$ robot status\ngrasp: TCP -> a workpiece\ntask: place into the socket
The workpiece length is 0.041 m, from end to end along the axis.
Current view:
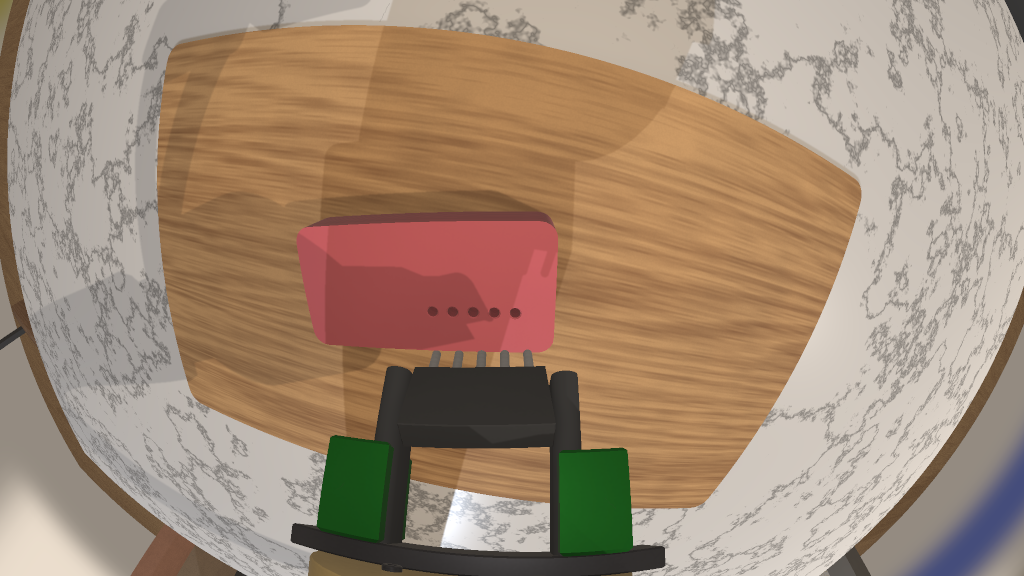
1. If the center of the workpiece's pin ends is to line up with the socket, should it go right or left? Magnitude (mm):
left, 7 mm
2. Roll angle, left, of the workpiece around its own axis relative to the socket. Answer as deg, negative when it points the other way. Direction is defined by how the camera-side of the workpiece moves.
0
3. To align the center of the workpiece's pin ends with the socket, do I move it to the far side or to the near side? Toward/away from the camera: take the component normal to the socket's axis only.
near side
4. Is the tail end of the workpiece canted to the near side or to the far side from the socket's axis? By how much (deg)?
far side, 1°
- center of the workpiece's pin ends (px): (481, 353)
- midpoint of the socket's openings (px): (473, 312)
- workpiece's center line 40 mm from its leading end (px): (476, 435)
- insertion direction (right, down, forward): [0.03, -0.37, 0.93]
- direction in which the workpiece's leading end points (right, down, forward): [-0.03, -0.39, 0.92]
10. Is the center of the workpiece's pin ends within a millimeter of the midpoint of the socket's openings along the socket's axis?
no
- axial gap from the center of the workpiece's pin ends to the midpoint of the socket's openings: 16 mm
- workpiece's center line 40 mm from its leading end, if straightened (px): (467, 433)
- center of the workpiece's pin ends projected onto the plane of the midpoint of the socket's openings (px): (486, 331)
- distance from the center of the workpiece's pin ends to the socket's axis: 9 mm
